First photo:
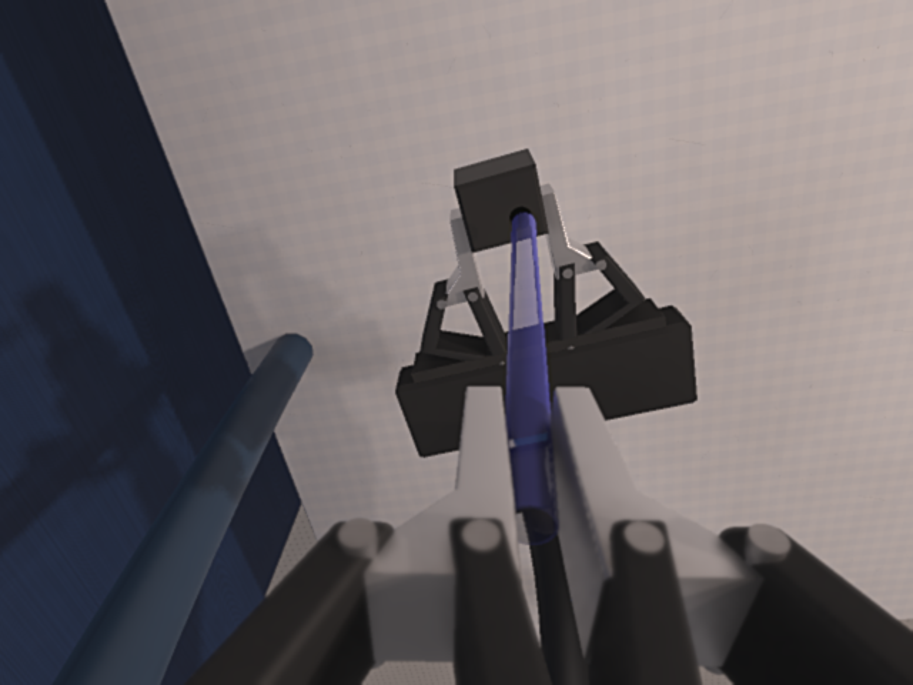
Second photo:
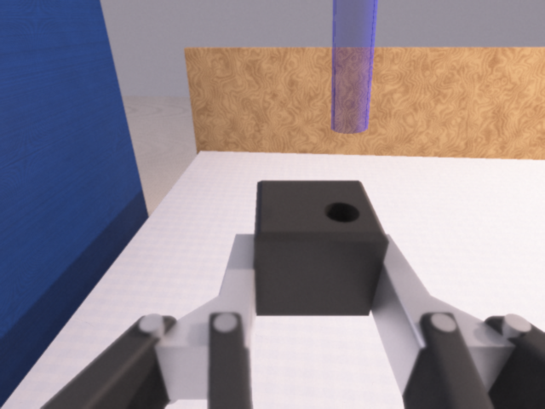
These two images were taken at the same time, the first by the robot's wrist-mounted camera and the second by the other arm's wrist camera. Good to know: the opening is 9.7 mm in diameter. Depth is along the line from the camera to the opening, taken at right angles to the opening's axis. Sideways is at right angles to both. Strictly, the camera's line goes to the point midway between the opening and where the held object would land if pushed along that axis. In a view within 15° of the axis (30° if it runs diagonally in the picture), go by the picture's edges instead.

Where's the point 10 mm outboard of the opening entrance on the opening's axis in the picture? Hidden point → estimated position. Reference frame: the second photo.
(346, 180)
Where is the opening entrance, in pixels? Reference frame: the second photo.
(341, 212)
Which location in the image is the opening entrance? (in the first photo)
(520, 217)
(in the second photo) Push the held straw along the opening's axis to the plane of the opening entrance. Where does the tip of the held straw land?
(338, 202)
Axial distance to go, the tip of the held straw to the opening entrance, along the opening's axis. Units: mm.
22.2 mm
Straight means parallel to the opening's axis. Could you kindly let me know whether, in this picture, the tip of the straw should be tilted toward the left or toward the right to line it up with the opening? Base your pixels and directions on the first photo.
The tip should be tilted toward the left.
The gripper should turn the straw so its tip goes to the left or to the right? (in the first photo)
So the tip goes to the left.
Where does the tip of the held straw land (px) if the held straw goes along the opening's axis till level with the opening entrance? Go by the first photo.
(518, 206)
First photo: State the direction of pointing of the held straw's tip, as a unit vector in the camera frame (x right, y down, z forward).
[0.11, -0.52, 0.85]
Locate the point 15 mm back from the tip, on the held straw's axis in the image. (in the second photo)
(352, 61)
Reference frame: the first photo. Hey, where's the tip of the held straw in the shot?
(523, 224)
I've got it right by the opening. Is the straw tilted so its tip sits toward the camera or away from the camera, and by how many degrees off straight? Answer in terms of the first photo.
Tip away from the camera, 2°
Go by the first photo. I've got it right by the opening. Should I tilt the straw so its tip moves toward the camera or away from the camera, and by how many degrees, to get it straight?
Tip toward the camera, 2°
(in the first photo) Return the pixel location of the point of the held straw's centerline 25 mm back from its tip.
(524, 247)
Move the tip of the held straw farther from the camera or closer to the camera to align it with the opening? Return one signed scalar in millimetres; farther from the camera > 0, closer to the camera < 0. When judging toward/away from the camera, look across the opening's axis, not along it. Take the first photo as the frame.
4.8
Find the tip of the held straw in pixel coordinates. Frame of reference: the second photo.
(349, 127)
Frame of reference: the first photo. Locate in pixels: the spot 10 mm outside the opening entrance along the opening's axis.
(523, 225)
